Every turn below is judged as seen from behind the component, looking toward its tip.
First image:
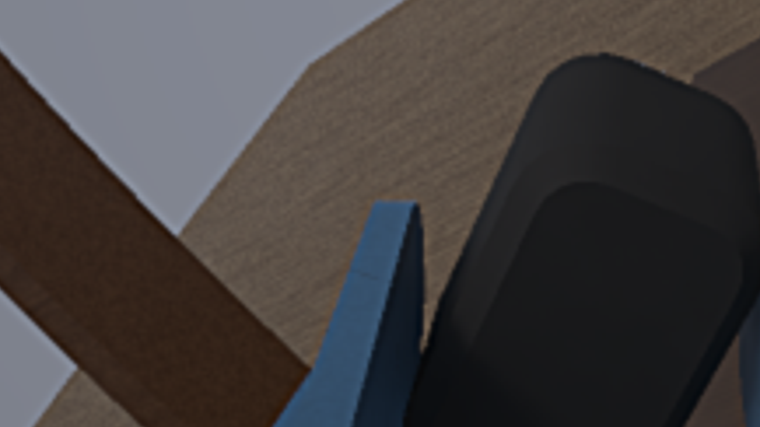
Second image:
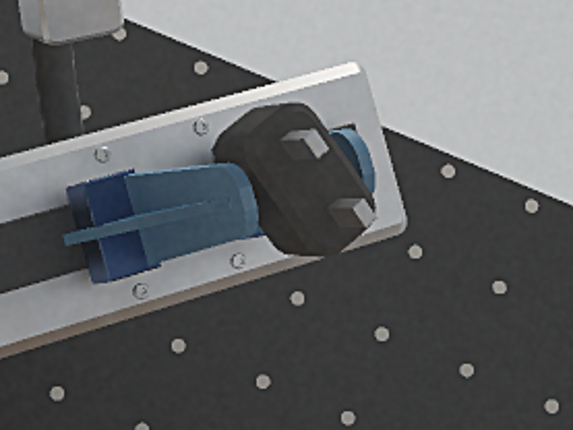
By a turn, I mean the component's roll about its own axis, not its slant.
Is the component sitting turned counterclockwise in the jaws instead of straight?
No
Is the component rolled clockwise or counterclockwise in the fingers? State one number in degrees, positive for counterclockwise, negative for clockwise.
-22
